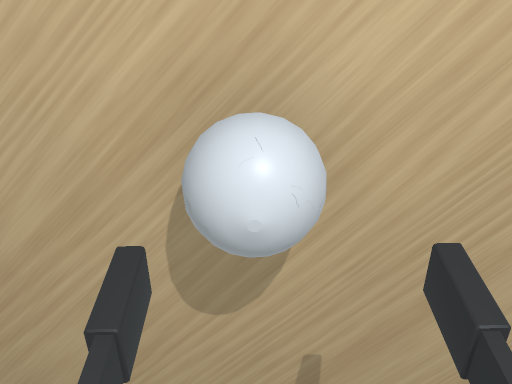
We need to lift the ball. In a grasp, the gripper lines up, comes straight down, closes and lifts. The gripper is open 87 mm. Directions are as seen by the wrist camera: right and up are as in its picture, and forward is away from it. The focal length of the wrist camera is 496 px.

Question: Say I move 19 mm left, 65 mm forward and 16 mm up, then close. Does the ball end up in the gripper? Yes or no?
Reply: Yes

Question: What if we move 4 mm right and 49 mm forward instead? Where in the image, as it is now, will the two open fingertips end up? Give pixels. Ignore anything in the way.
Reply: [183, 251] and [395, 249]

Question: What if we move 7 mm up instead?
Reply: [148, 247] and [427, 245]

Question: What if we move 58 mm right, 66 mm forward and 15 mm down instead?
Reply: [311, 281] and [507, 279]

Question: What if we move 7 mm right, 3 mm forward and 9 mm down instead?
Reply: [173, 296] and [445, 293]

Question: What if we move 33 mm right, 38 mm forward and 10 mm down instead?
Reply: [253, 280] and [477, 278]

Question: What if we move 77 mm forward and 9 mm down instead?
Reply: [184, 262] and [370, 260]
